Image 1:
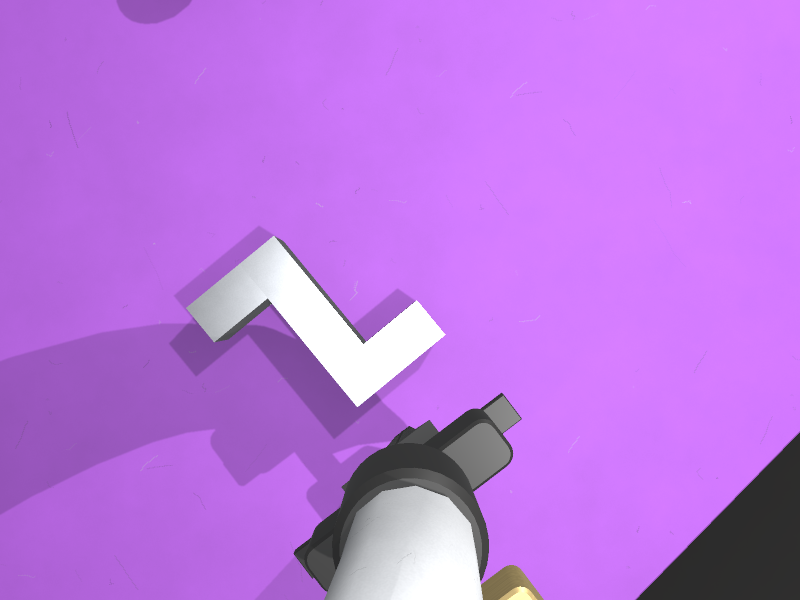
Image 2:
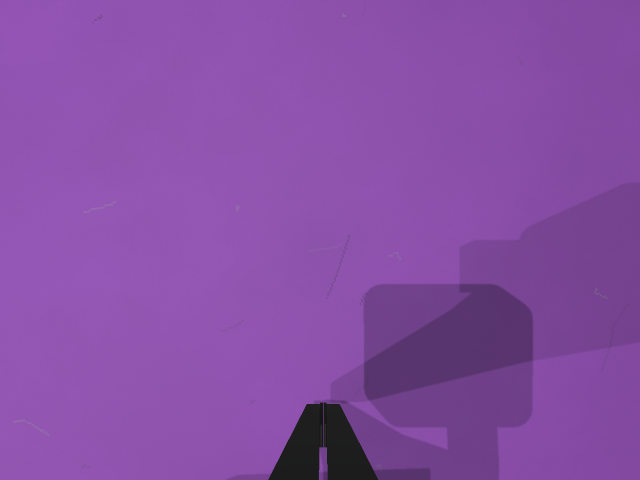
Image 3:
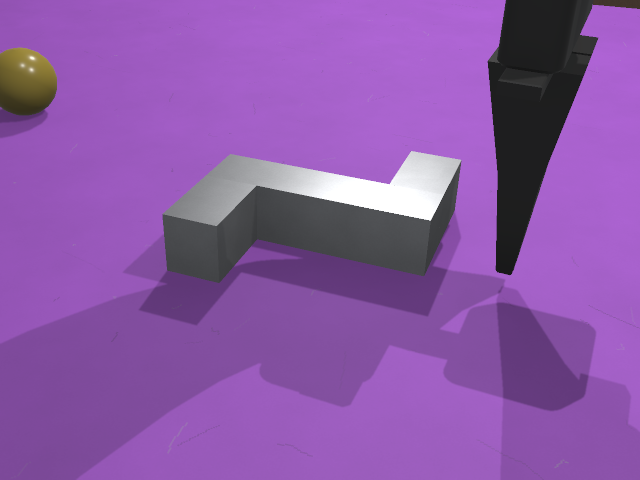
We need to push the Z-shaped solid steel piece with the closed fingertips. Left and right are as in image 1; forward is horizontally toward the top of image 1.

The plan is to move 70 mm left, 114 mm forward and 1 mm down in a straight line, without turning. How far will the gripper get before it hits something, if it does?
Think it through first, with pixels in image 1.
Path of the gripper's tip: (405, 435) to (304, 269)
Height above the table: 9 mm to 7 mm
After 33 mm, a finger hits the Z-shaped solid steel piece at (362, 401).
Answer: About 33 mm
